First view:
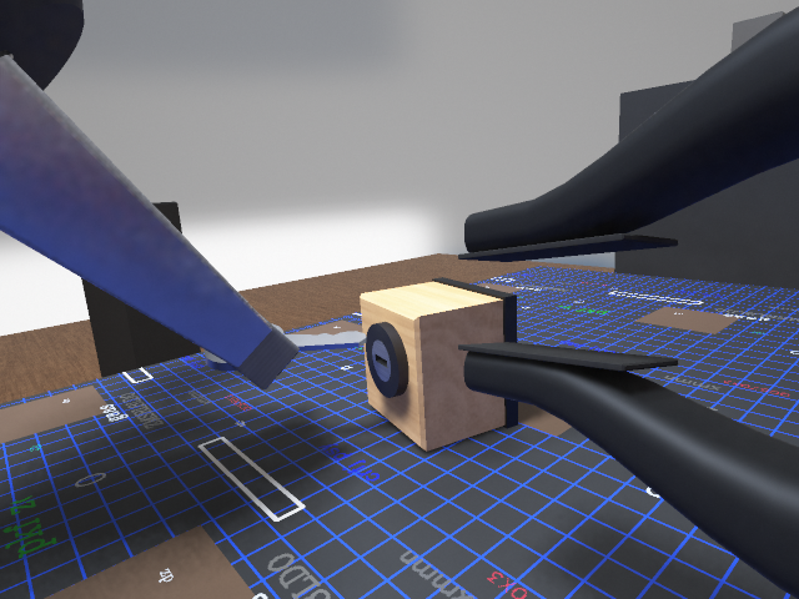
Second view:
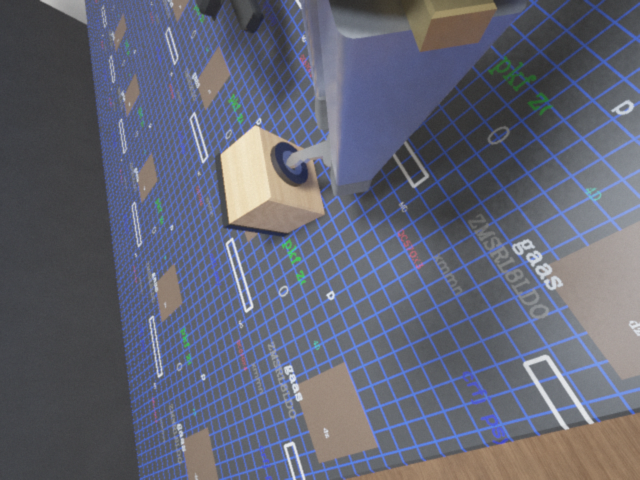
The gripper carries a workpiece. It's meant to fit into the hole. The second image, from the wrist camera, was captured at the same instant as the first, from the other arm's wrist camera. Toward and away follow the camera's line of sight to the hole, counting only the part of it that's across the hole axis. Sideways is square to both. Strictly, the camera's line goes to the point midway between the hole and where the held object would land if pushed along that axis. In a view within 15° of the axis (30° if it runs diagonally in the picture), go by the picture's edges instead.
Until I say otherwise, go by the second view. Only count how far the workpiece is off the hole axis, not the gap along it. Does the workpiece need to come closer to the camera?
No.
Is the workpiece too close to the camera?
Yes.
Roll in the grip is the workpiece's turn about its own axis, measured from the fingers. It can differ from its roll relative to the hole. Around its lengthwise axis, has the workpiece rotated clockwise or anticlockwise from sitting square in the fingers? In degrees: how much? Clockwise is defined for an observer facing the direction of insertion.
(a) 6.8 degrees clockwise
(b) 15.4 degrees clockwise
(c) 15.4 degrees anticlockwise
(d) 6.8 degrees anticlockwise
b
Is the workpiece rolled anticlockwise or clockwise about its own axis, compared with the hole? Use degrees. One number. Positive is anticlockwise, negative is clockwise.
-14.9
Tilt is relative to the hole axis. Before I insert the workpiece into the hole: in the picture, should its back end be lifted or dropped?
Lifted
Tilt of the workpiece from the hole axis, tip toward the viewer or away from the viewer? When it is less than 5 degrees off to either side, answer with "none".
away
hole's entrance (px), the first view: [381, 360]
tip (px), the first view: [365, 338]
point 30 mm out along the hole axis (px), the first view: [297, 380]
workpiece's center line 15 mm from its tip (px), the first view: [322, 340]
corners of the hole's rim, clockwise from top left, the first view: [375, 353], [387, 360], [387, 368], [375, 360]
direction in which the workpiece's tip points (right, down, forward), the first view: [0.98, -0.04, 0.21]
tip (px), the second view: [287, 163]
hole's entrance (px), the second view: [292, 162]
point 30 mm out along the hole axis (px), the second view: [333, 135]
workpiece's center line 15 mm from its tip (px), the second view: [307, 156]
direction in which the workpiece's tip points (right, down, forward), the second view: [-0.73, 0.08, 0.67]
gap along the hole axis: 3.2 mm
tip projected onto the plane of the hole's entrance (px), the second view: [283, 165]
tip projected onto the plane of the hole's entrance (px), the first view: [374, 336]
